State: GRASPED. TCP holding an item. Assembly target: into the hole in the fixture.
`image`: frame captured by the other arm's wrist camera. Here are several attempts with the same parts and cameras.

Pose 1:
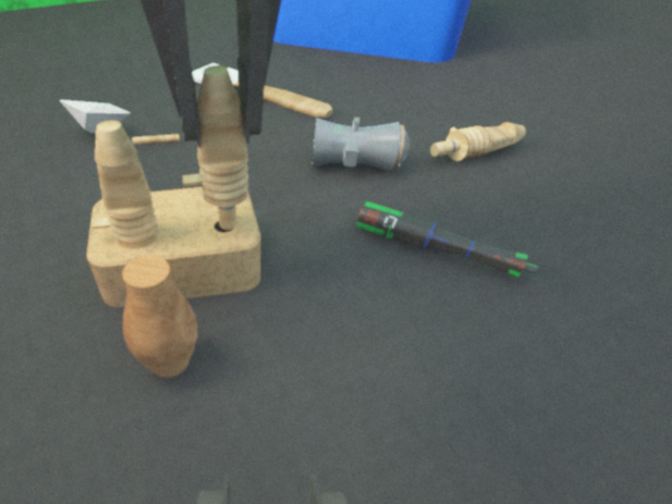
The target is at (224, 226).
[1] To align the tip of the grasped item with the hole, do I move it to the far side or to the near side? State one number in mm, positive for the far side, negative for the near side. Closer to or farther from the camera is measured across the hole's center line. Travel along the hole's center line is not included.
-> -1
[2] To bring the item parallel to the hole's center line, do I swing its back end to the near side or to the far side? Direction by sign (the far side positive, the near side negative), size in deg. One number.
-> 2
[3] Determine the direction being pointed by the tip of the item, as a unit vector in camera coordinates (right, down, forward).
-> [0.02, 0.65, 0.76]

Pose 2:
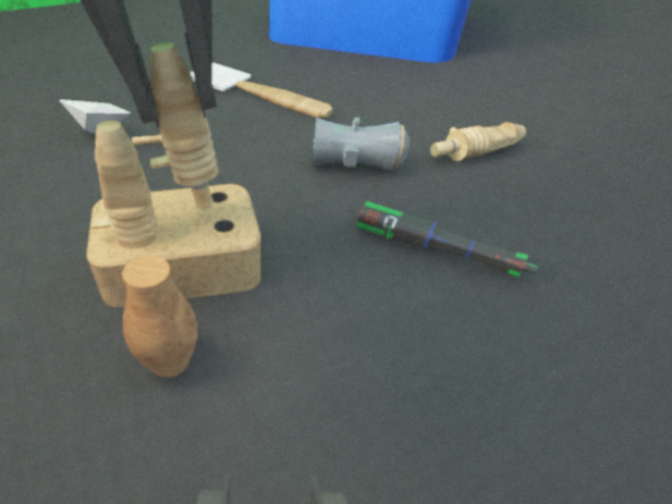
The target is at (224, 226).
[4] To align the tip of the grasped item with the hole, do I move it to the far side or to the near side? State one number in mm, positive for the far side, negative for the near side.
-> -9
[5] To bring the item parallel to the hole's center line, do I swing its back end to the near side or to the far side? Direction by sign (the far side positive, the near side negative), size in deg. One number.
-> 0
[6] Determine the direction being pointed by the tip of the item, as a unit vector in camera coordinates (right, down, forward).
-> [0.14, 0.66, 0.74]

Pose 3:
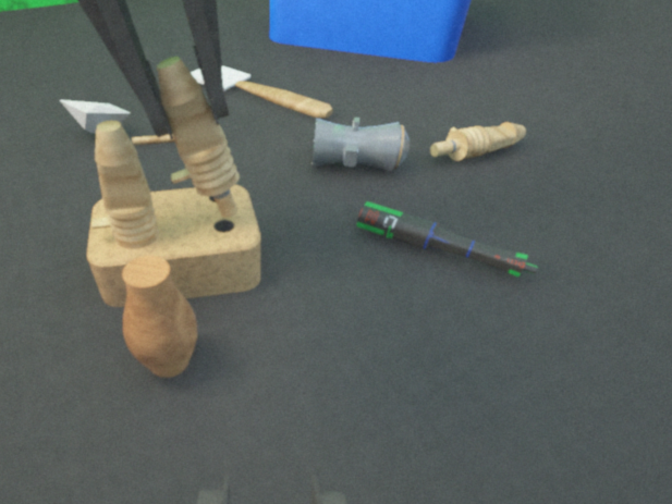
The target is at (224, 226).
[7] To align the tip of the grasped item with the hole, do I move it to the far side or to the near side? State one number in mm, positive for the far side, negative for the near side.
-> -5
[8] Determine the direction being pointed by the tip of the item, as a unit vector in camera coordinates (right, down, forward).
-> [0.28, 0.64, 0.72]

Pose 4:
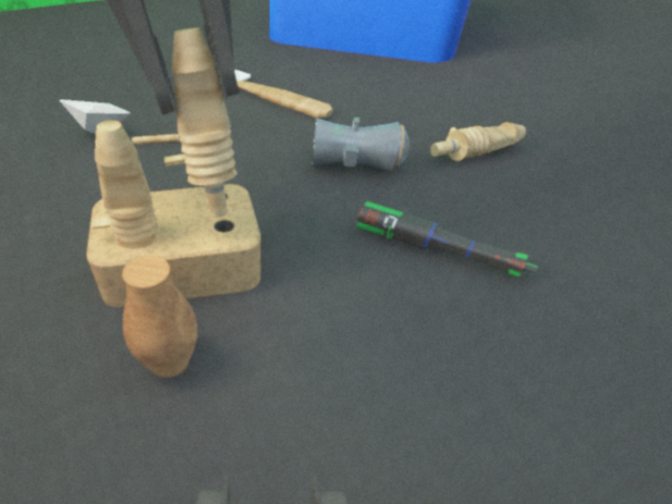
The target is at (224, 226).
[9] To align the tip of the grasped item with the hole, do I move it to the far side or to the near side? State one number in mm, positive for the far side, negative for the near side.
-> 7
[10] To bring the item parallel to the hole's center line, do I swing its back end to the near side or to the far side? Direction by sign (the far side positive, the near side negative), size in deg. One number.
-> -12
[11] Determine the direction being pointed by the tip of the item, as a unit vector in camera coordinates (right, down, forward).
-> [0.11, 0.81, 0.58]

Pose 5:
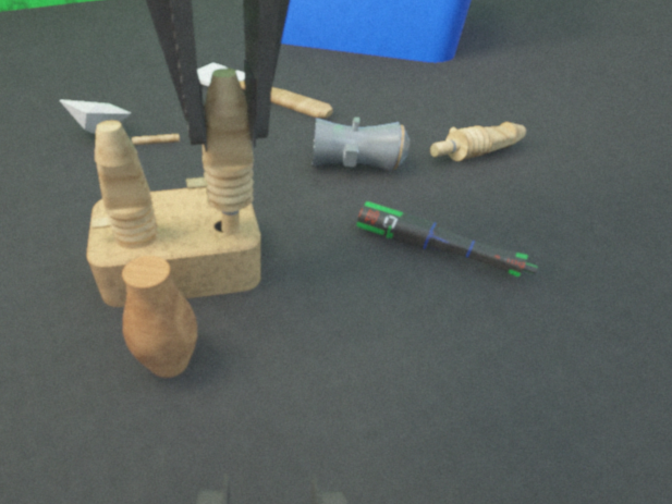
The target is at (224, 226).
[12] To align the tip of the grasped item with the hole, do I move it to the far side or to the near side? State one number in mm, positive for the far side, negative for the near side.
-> 3
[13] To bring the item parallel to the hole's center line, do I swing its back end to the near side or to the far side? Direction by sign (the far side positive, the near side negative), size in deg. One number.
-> 0
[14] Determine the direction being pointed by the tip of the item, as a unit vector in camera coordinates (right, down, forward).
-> [0.00, 0.68, 0.74]

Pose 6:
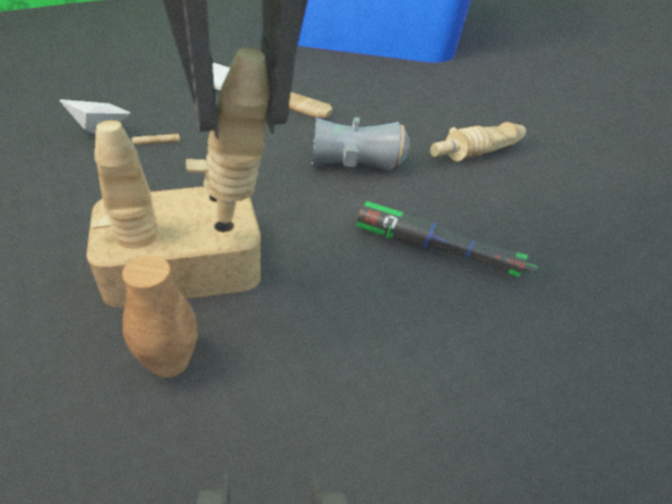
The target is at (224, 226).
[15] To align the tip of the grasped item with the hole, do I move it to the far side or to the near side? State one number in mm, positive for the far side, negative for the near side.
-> 8
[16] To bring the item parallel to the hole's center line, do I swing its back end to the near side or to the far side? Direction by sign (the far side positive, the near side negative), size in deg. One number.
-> 9
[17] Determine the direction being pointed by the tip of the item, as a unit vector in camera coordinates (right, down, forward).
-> [-0.17, 0.56, 0.81]

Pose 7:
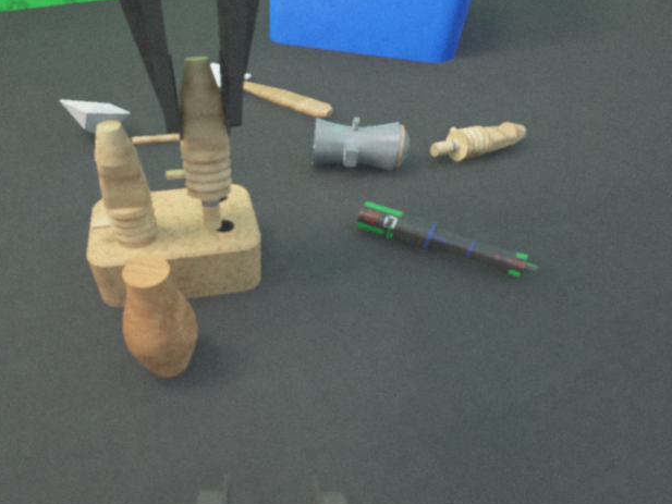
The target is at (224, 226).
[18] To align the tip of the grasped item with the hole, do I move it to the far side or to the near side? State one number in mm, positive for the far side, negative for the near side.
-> 0
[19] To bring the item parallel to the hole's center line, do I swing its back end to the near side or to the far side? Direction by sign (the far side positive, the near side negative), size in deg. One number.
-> -11
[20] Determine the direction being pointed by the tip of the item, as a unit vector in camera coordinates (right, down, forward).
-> [0.03, 0.81, 0.59]

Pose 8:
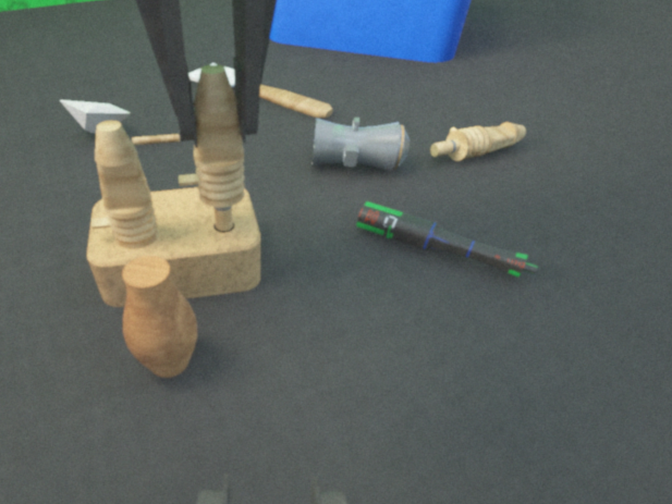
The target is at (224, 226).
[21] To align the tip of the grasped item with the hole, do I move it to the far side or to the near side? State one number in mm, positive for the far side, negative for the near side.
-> 0
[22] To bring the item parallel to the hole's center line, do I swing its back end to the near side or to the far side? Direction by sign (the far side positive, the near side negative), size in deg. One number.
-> 0
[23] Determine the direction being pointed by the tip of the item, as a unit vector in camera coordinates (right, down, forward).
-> [0.01, 0.68, 0.73]
